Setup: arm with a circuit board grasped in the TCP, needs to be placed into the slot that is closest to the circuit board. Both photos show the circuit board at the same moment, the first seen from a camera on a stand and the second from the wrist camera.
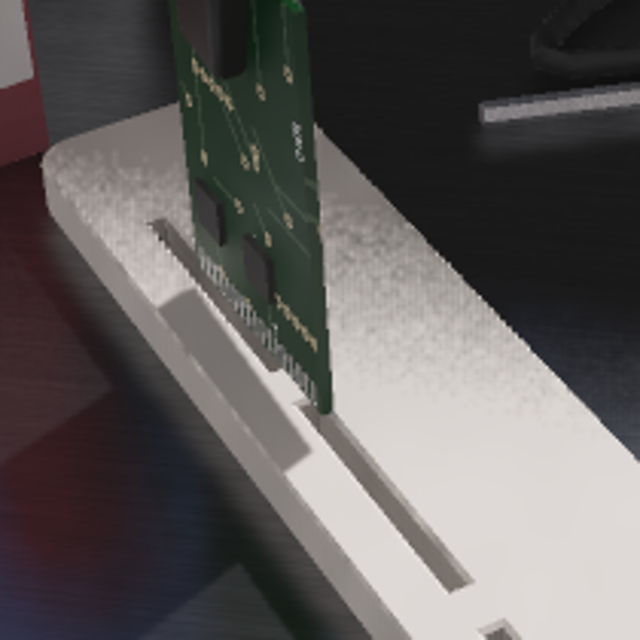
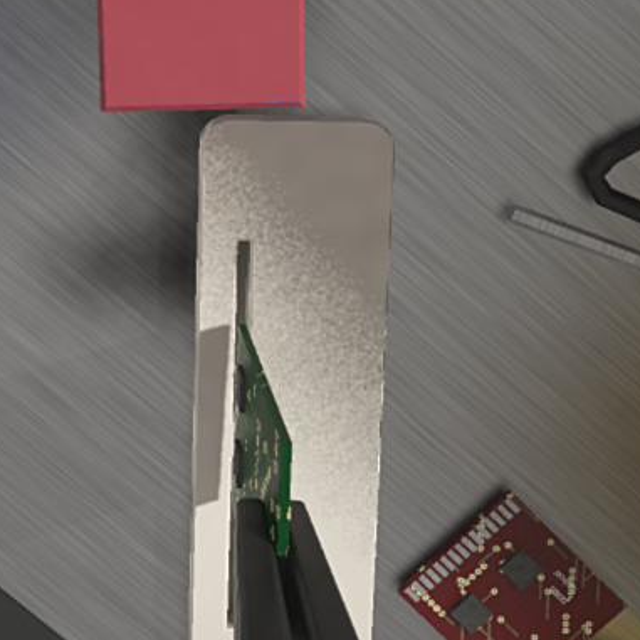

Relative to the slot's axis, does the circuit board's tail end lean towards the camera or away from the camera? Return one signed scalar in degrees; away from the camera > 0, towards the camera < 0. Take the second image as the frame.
-1.2

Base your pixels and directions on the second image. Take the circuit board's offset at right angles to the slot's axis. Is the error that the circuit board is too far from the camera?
Yes

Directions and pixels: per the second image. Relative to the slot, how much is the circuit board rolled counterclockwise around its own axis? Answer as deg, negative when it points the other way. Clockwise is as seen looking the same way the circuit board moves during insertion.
-0.6

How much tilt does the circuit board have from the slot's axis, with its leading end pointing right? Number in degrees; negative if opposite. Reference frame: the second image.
-1.2

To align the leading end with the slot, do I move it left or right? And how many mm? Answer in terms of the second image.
right, 4.4 mm

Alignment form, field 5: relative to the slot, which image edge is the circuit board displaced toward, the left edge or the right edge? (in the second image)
Left edge

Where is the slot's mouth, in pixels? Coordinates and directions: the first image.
(215,288)

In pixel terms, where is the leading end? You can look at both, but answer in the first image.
(263,335)

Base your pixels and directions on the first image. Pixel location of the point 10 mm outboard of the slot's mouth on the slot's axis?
(208,225)

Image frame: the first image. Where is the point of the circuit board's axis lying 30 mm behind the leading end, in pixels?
(244,129)

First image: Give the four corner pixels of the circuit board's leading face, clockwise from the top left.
(197,264), (208,261), (334,412), (322,417)

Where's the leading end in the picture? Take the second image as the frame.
(238,414)

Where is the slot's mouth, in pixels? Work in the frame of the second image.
(241,333)

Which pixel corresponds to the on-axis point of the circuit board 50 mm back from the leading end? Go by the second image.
(276,554)

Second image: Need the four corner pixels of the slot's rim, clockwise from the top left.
(237,241), (250,241), (245,423), (232,422)

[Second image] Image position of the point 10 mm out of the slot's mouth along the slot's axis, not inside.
(246,351)

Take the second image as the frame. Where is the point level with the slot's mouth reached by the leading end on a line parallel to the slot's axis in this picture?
(237,408)

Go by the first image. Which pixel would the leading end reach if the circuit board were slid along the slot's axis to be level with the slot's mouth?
(264,353)

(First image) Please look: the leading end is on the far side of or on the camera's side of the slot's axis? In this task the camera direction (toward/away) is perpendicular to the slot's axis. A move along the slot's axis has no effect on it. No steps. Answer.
camera's side

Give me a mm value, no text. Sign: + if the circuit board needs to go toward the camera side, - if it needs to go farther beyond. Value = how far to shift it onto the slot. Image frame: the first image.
-14.4
